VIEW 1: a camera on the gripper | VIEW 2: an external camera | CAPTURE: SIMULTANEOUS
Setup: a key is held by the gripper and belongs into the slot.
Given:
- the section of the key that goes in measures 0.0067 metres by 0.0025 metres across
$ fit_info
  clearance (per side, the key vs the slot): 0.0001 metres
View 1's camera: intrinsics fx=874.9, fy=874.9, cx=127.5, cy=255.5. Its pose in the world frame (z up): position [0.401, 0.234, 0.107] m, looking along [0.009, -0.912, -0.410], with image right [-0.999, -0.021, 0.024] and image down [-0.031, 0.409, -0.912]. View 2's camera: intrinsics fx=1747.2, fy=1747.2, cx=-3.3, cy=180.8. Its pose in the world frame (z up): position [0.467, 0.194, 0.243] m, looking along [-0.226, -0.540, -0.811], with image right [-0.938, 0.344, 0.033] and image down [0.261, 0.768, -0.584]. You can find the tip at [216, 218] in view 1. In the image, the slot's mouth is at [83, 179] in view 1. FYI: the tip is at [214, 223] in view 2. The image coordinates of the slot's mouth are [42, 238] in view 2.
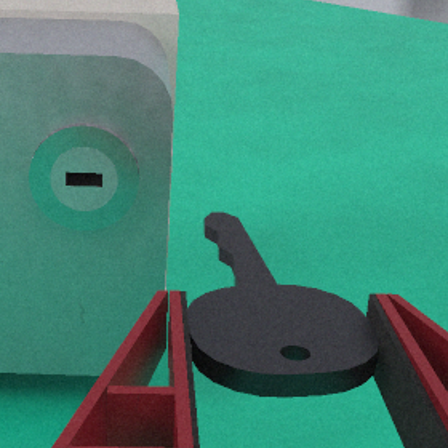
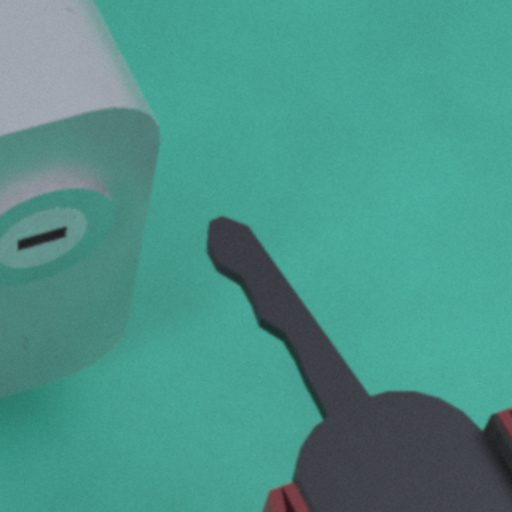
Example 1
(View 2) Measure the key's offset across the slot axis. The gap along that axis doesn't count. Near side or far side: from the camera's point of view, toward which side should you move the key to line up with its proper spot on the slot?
Near side

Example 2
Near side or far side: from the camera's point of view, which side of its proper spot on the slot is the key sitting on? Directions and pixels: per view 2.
Far side

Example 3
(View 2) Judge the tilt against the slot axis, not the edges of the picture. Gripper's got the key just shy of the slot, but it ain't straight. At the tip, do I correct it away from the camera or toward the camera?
Away

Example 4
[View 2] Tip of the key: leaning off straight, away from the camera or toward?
Toward

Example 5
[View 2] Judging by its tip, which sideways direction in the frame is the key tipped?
Left
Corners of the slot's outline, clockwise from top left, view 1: [65, 172], [102, 173], [102, 186], [65, 185]
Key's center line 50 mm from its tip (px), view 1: [287, 352]
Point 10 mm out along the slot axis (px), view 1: [80, 198]
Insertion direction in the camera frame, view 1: [0.02, -0.41, 0.91]
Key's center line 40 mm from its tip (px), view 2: [380, 459]
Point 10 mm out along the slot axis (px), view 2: [69, 299]
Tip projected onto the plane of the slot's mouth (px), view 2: [210, 215]
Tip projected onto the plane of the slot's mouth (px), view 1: [216, 215]
